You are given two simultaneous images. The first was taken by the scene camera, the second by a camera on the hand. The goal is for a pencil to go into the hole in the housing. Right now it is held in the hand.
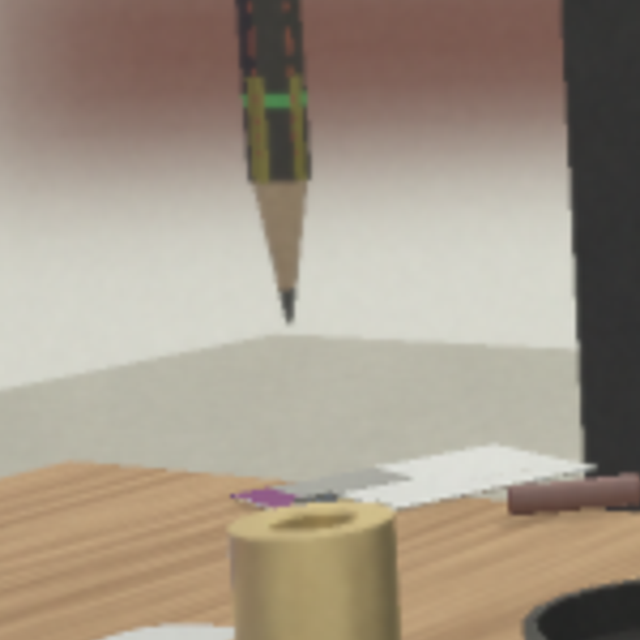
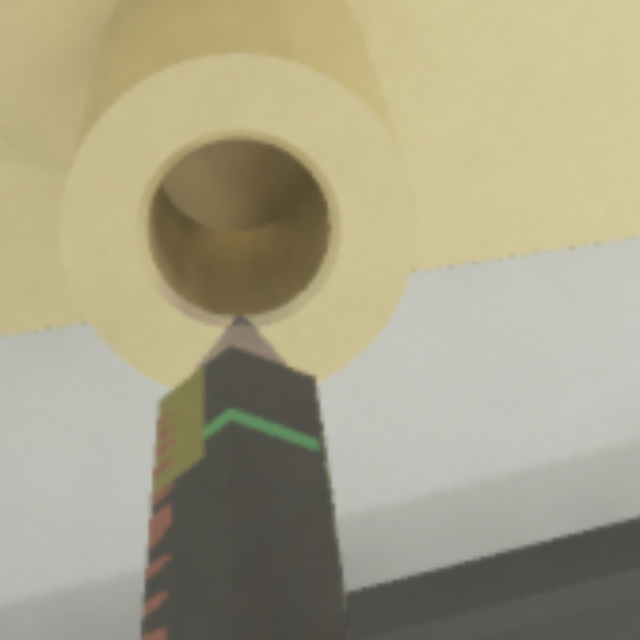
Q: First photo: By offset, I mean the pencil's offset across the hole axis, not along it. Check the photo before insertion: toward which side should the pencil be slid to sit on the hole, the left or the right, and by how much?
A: The right, 1.3 mm
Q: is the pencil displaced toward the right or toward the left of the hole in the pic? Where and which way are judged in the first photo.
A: toward the left
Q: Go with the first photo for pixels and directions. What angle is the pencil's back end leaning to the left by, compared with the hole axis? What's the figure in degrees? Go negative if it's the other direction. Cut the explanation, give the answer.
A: 0
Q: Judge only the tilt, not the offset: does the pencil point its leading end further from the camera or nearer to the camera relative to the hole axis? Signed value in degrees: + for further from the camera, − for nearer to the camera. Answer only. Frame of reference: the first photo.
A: 0
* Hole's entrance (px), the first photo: [311, 519]
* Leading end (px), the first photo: [289, 323]
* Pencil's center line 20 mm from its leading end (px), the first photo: [279, 178]
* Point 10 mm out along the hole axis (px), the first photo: [307, 448]
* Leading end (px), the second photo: [241, 323]
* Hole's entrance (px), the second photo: [238, 230]
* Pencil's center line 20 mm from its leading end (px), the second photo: [244, 434]
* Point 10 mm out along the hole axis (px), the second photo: [240, 268]
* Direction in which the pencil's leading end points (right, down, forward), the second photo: [-0.01, -0.31, 0.95]
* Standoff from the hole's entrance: 27.6 mm
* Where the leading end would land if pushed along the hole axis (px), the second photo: [237, 210]
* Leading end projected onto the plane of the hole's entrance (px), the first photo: [301, 520]
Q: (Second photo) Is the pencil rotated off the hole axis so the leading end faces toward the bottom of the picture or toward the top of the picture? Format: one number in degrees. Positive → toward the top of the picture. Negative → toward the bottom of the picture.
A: 0
